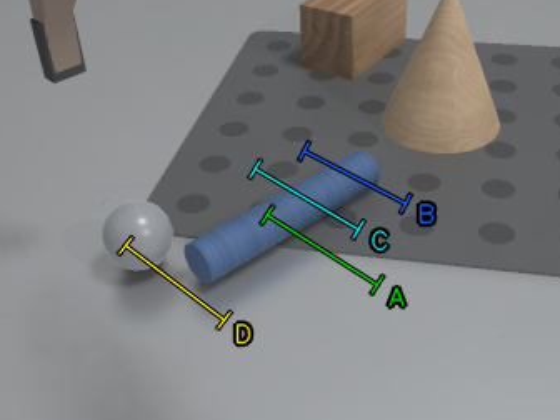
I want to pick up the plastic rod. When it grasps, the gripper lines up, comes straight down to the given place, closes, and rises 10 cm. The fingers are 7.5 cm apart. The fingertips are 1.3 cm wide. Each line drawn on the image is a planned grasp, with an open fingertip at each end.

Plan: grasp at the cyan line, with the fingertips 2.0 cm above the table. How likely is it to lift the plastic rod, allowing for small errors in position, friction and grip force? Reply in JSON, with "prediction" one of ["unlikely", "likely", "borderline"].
{"prediction": "unlikely"}
